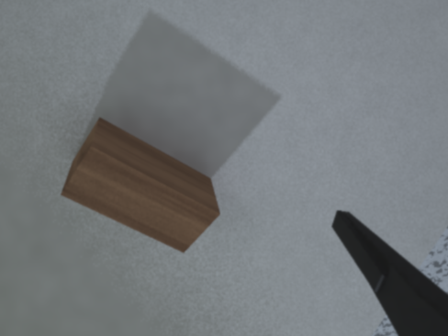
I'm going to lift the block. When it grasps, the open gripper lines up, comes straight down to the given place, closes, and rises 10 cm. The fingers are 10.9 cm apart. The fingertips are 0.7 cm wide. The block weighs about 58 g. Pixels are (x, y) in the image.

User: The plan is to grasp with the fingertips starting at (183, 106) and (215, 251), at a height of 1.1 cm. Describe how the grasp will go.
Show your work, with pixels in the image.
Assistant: Way in: clear.
The fingers overlap it by 2.3 cm from their tips.
They meet a corner or a slope.
That's too steep for friction to hold.
Answer: It slips out as the fingers close.
